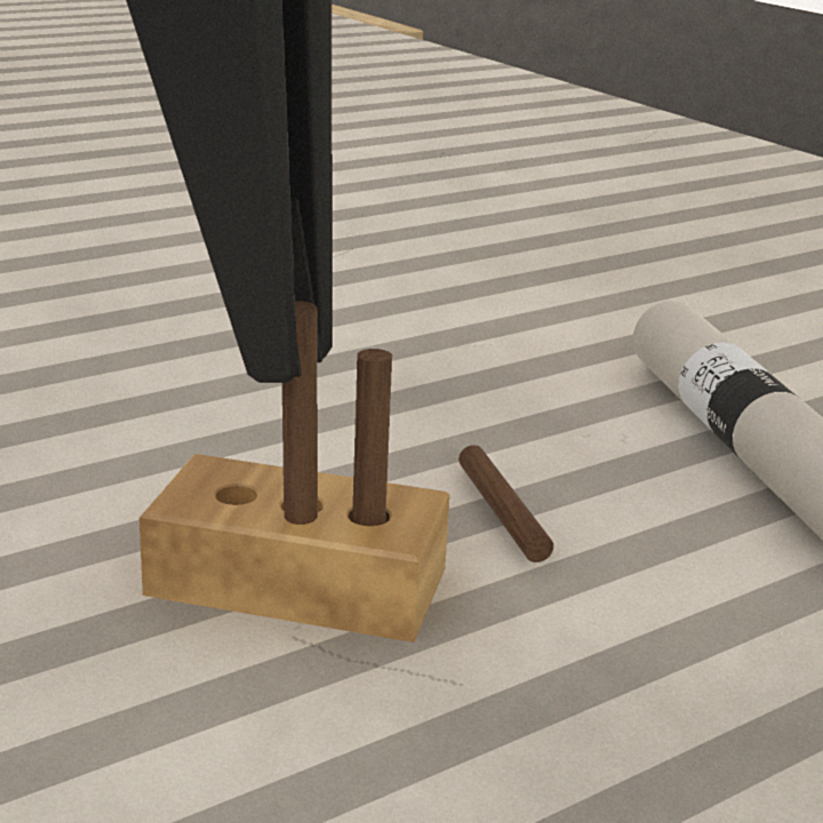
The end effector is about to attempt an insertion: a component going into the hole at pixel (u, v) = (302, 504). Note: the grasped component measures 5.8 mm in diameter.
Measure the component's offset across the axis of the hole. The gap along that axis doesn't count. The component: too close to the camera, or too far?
Too close
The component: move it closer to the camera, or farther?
Farther
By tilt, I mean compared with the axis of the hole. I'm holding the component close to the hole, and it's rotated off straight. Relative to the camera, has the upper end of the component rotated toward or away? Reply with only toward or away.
toward
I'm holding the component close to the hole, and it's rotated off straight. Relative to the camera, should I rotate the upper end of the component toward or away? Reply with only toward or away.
away
